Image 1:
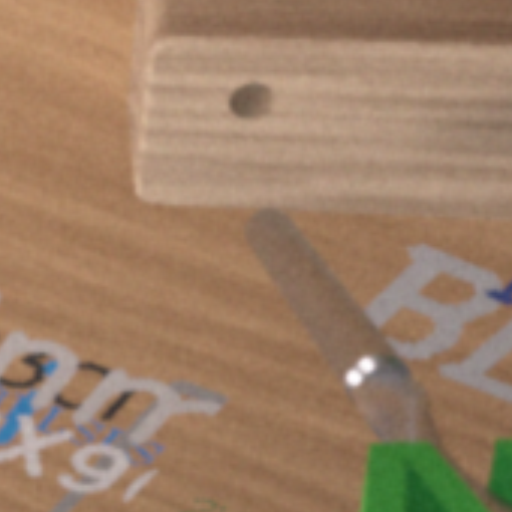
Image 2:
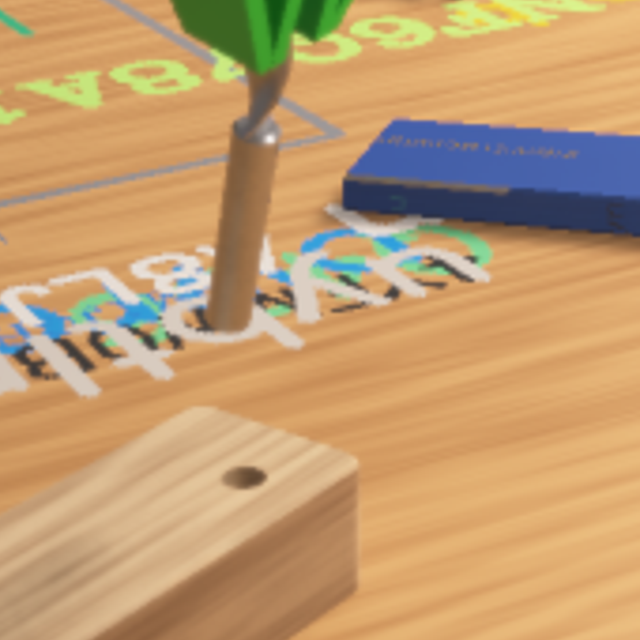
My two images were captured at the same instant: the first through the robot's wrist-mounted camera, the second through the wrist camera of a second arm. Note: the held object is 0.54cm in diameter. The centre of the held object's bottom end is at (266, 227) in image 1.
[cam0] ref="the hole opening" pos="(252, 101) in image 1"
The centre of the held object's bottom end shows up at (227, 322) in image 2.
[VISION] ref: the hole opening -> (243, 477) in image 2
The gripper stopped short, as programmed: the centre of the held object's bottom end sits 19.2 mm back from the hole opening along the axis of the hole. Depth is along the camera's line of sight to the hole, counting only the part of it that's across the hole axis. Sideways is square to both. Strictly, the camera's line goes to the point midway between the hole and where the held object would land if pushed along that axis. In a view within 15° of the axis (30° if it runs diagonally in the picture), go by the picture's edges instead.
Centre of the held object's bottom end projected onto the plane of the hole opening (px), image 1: (239, 118)
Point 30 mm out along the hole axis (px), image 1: (303, 285)
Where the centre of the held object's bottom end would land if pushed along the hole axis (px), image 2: (232, 467)
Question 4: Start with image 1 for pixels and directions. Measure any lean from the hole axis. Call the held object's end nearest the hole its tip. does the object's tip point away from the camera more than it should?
yes
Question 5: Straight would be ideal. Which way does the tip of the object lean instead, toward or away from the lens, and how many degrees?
Away from the lens, 14°
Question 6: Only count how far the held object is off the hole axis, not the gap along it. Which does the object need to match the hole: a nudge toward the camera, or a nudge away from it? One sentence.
It needs a nudge toward the camera.
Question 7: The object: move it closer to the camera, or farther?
Closer
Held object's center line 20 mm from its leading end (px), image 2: (248, 182)
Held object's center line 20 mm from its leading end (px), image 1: (343, 333)
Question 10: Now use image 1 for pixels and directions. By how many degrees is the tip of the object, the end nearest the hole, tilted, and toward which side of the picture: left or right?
12° to the left
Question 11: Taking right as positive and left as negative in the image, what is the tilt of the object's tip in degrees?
-12°
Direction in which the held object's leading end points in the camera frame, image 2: [-0.07, 0.67, 0.74]
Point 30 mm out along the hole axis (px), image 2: (236, 244)
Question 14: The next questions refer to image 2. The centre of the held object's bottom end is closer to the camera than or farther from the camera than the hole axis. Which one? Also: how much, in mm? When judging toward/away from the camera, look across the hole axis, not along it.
2.7 mm farther
